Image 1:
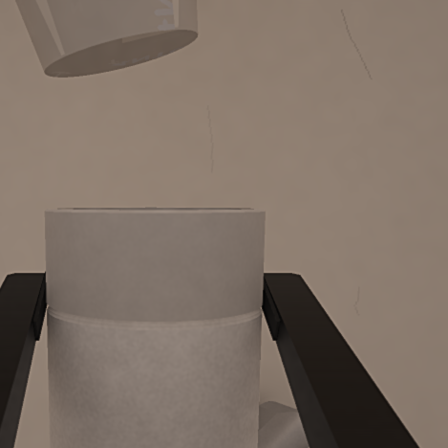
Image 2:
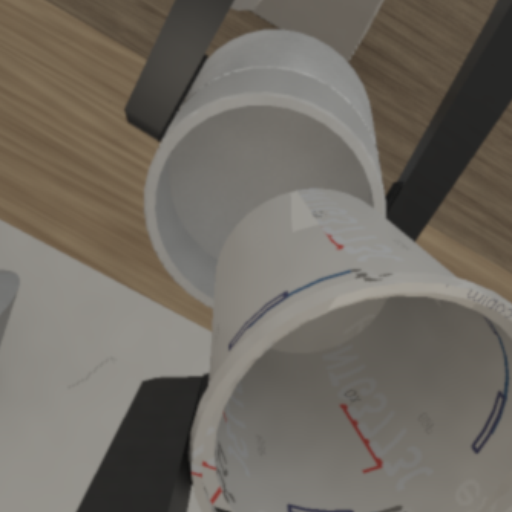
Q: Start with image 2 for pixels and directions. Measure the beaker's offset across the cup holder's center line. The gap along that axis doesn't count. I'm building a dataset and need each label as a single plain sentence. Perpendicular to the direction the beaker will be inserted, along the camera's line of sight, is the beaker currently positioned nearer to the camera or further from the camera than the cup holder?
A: It is positioned nearer to the camera.

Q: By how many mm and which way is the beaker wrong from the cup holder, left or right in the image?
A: 7.2 mm right

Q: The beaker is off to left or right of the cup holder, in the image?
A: Right

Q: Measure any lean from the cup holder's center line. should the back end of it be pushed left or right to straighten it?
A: left

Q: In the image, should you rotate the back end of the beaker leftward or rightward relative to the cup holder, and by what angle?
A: Leftward, 13.0°

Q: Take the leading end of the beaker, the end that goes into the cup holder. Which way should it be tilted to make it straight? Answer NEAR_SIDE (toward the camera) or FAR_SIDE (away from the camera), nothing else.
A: FAR_SIDE
